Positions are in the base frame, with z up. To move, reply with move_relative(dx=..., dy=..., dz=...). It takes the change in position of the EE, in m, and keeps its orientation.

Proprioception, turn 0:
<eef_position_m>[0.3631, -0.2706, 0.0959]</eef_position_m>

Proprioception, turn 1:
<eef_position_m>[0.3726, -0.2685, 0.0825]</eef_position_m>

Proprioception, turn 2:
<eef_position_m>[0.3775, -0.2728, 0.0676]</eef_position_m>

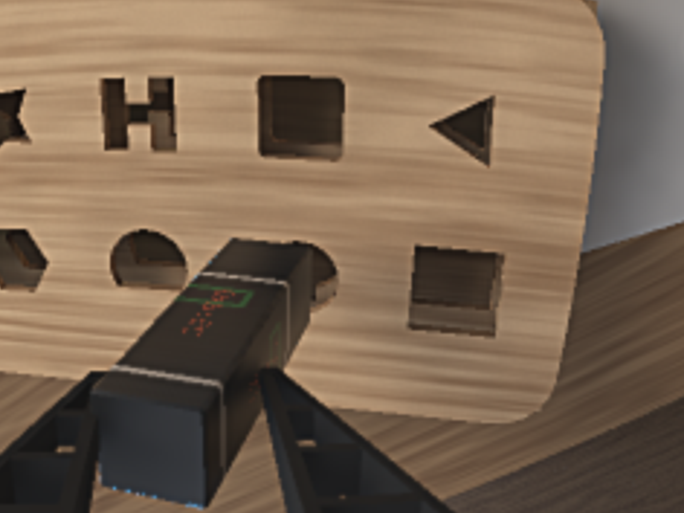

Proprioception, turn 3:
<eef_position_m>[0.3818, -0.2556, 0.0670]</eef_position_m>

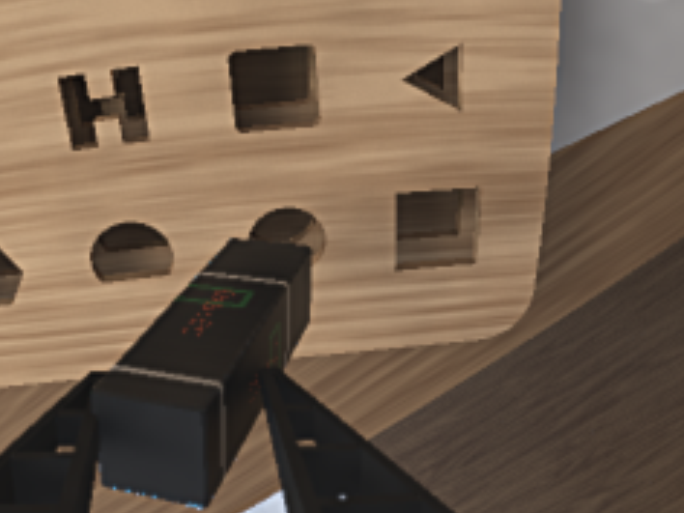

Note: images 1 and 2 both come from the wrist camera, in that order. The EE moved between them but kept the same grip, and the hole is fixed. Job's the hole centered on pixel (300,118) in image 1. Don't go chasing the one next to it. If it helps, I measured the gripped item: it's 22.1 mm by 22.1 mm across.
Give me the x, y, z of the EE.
[0.3818, -0.2556, 0.0670]
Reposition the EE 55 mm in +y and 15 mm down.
move_relative(dx=0.0000, dy=0.0550, dz=-0.0150)
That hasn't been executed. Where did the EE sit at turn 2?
[0.3775, -0.2728, 0.0676]
